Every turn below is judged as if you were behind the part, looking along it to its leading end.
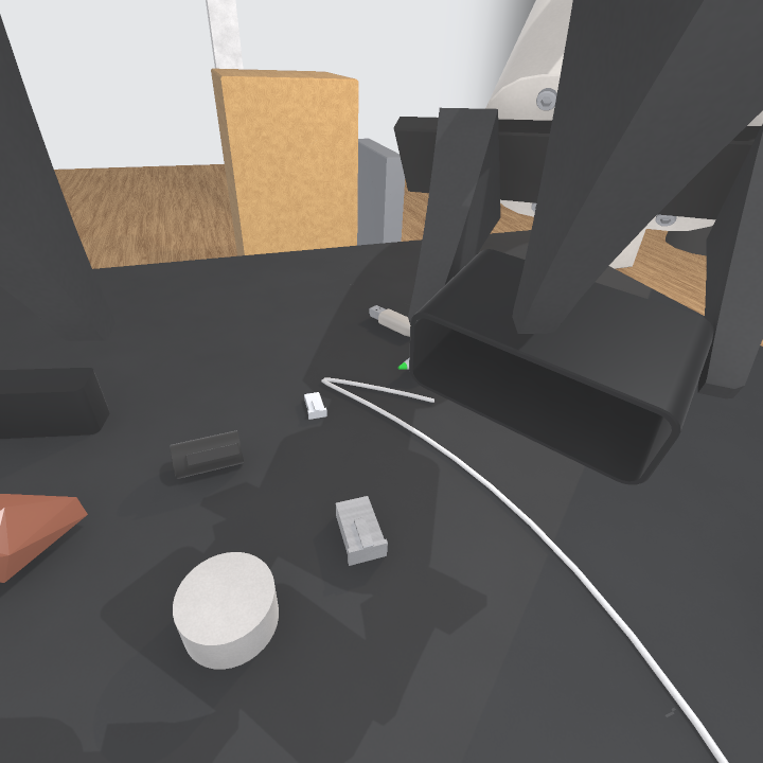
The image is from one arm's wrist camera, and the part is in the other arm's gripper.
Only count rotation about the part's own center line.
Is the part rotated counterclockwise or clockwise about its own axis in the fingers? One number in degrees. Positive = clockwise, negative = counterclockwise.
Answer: -5
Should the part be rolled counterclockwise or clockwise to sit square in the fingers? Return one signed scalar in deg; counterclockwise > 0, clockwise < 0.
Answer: -5
